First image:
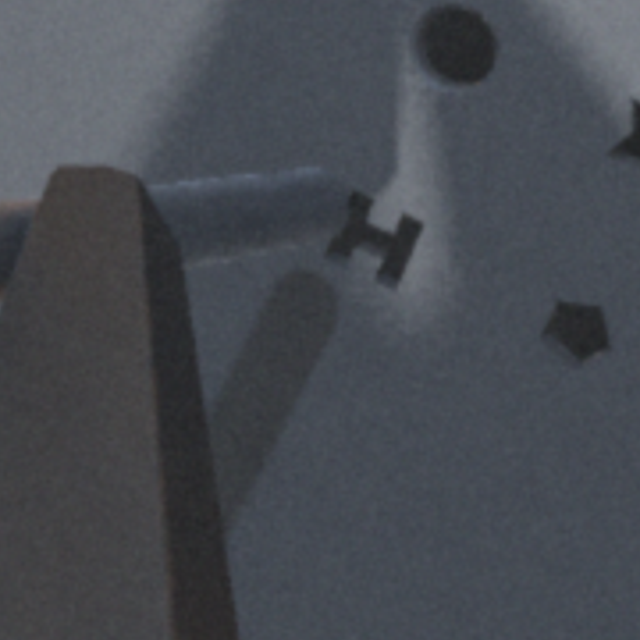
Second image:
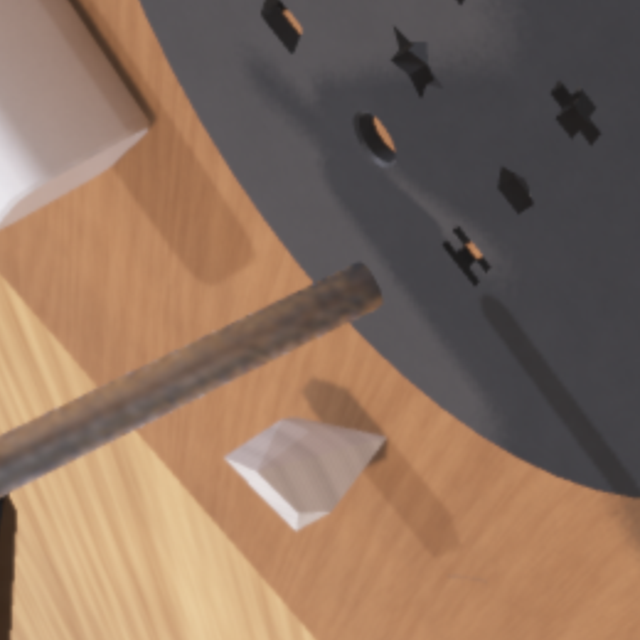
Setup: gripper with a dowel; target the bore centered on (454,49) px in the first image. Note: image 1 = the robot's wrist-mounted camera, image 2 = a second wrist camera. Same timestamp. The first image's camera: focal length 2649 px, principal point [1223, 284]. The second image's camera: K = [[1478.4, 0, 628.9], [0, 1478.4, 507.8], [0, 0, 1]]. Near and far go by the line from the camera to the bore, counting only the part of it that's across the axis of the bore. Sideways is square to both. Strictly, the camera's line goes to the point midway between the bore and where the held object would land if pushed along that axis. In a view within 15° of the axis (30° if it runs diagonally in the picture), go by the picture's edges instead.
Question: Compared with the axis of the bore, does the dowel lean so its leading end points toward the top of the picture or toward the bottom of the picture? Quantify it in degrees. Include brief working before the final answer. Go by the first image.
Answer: Leading end at [312, 205]
30 mm back along its center line: [66, 242]
If it were straight, that would be at [73, 346]
The difference has a component of 95.1 px toward the top of the picture
At about 24.42 px/mm, that's 95.1 / 24.42 = 3.9 mm
Its back end leans asin(3.9 / 30) = 7° that way, so its leading end points toward the bottom of the picture
=> down, 7°

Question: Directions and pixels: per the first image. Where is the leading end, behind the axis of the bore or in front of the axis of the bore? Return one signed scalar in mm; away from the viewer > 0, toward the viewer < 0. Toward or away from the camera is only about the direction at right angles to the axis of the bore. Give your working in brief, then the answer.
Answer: The first image: leading end at [312, 205], bore at [454, 49]
The second image: leading end at [368, 284], bore at [374, 139]
Let g be the gap along the axis, d the offset away from the first image's camera, and s the offset downward in the first image
s ≈ 3.7 mm
In the first image it looks 10.4 mm out along the axis: 0.31 g + 0.95 d - 0.04 s = 10.4
In the second image it looks 6.5 mm out along the axis: 0.88 g + 0.17 d - 0.43 s = 6.5
Solving: g = 7.5 mm, d = 8.6 mm
=> 8.6
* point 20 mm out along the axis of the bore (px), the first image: [337, 108]
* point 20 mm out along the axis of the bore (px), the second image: [174, 261]
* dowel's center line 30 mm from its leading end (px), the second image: [19, 456]
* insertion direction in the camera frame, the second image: [0.68, -0.57, 0.46]
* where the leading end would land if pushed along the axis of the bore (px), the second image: [437, 239]
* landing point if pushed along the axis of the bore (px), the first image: [357, 179]
